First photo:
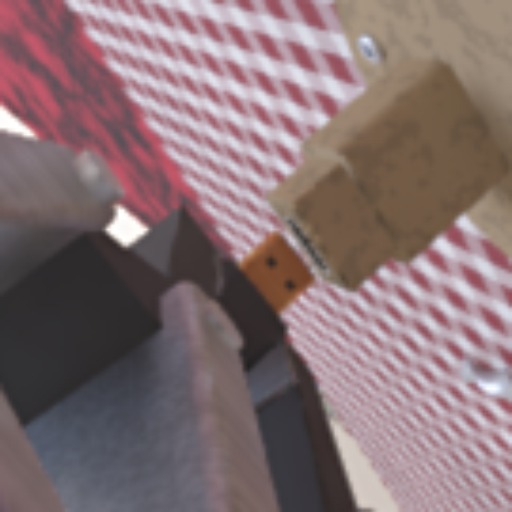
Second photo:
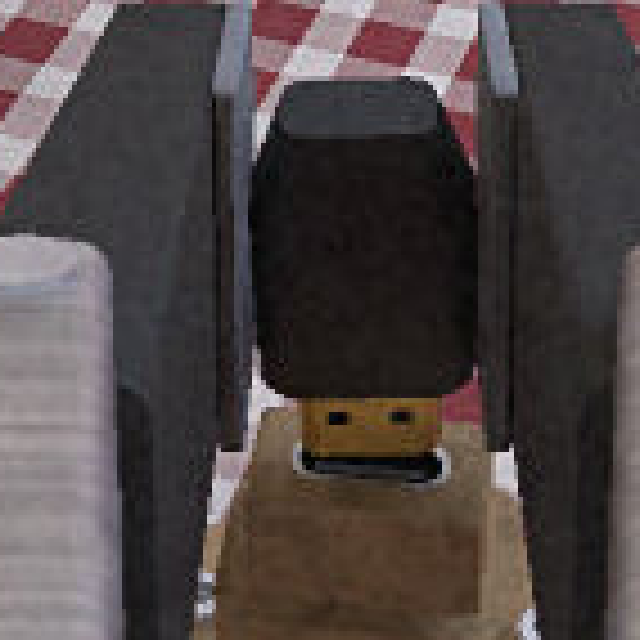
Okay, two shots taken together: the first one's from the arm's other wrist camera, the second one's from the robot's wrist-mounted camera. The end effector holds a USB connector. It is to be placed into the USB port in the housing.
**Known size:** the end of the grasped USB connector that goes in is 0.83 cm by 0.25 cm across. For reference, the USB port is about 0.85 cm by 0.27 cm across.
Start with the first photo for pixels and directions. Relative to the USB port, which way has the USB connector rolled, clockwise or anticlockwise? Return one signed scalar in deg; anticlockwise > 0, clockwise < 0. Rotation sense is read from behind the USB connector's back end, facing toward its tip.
7
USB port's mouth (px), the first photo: (307, 245)
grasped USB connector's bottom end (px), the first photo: (296, 254)
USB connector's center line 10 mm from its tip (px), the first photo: (236, 309)
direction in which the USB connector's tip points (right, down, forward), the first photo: [0.74, -0.67, 0.13]
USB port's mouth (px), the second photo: (370, 462)
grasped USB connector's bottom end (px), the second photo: (371, 441)
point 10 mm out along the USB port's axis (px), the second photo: (371, 340)
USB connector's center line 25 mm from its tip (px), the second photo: (358, 109)
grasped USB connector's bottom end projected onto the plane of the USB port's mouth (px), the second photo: (371, 463)
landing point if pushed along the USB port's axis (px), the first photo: (307, 245)
